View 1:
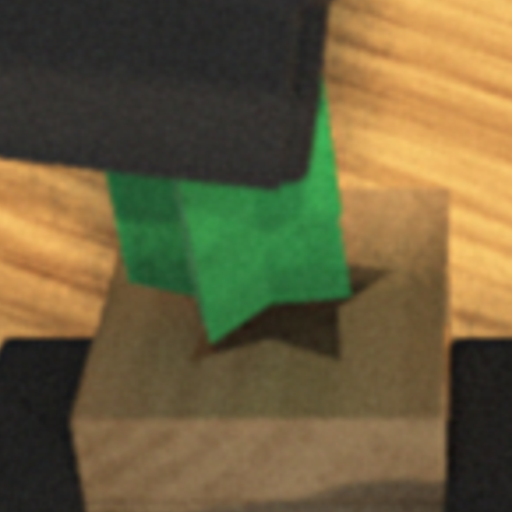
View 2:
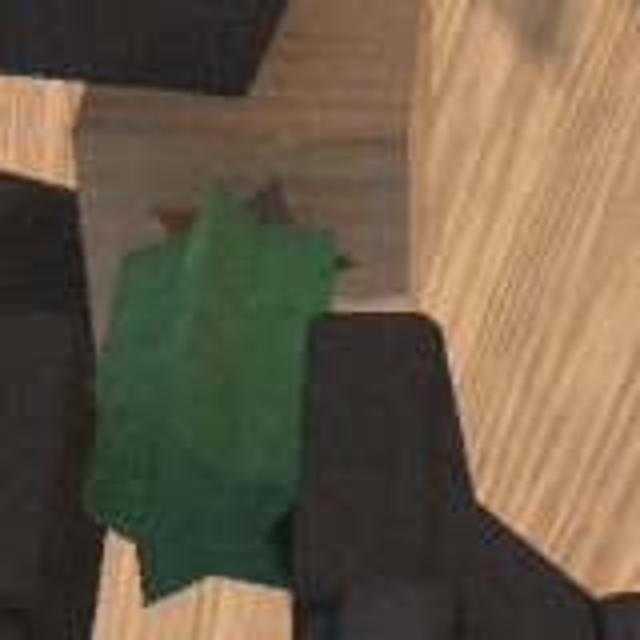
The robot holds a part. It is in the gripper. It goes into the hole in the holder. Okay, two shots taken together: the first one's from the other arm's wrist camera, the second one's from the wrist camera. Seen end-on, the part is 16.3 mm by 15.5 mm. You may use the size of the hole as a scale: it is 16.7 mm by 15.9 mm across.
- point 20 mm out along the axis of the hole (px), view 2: x=211, y=450
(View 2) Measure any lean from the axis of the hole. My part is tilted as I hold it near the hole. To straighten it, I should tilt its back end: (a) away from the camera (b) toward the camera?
a
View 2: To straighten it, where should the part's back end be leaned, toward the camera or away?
It should be leaned away from the camera.
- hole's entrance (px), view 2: x=247, y=261
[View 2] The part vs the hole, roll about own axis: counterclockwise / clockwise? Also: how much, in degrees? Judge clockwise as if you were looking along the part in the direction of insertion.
counterclockwise, 25.3°
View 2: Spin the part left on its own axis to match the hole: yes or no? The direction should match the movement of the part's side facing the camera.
no
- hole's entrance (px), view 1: x=276, y=294
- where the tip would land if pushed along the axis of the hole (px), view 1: x=252, y=298
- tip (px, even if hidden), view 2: x=236, y=265
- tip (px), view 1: x=250, y=272
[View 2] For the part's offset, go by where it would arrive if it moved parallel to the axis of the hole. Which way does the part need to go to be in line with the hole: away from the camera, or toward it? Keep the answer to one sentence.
It needs to go away from the camera.
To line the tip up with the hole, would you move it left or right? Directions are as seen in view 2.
right
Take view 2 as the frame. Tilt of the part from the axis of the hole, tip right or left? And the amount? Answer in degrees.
left, 1.9°
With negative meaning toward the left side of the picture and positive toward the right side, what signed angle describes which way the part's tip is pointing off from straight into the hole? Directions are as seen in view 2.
-1.9°
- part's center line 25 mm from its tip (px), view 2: x=203, y=494
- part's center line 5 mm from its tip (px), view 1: x=240, y=214
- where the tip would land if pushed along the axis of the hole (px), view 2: x=240, y=244
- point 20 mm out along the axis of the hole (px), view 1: x=257, y=62
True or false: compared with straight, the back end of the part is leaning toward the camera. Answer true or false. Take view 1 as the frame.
false
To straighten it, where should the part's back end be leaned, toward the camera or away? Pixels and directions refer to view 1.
It should be leaned toward the camera.
